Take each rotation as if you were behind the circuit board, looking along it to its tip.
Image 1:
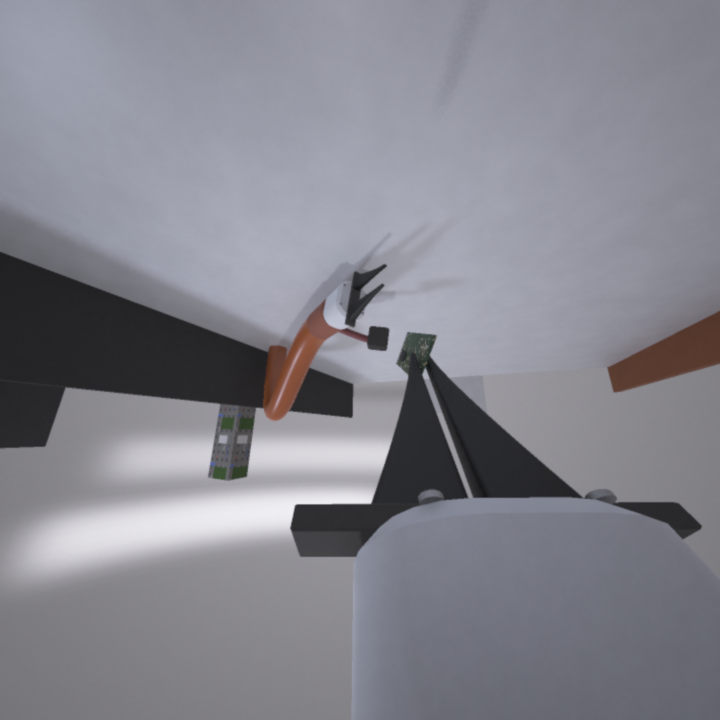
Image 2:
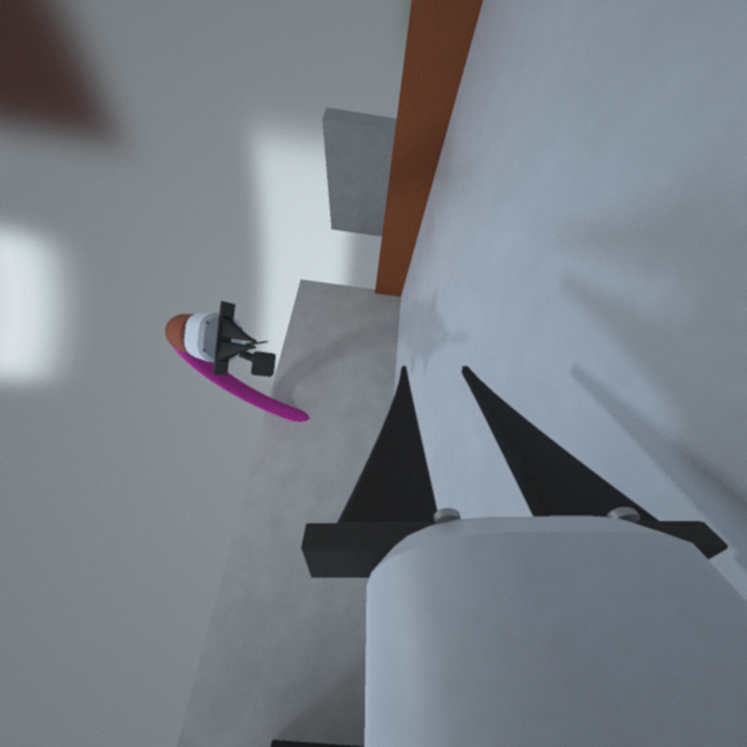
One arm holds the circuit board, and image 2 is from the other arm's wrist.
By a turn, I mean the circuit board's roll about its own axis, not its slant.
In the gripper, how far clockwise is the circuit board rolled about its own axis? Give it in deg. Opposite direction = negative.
19
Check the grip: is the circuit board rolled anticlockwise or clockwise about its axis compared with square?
clockwise
